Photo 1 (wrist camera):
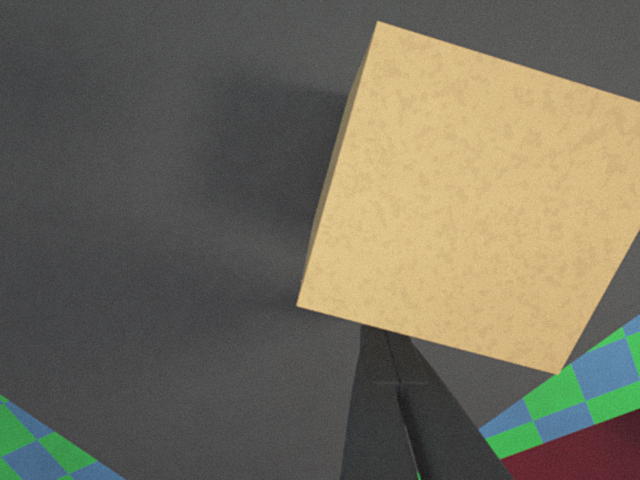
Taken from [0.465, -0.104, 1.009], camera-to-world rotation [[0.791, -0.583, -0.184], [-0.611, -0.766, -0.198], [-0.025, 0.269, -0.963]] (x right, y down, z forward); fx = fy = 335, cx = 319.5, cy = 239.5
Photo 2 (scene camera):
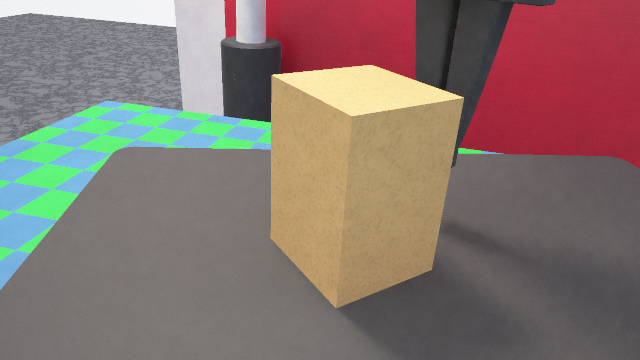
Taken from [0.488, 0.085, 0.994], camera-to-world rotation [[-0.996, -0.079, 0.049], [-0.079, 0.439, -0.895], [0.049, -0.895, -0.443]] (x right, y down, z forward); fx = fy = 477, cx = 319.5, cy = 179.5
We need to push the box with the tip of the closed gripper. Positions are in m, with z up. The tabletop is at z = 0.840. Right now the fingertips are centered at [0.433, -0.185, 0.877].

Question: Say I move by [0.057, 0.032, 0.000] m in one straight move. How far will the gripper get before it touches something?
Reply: About 0.024 m
